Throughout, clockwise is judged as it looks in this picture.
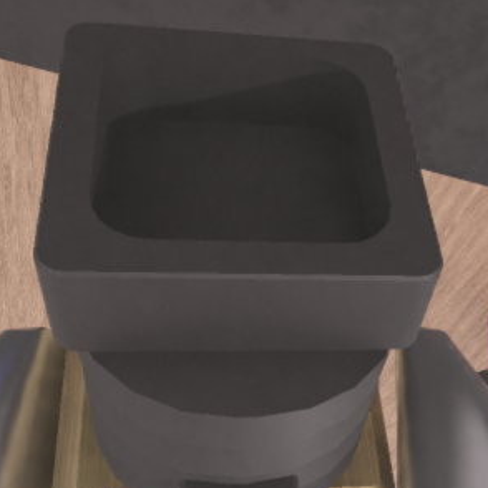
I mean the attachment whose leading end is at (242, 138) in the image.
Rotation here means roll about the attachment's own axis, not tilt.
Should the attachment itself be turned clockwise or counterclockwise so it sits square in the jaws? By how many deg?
8° clockwise
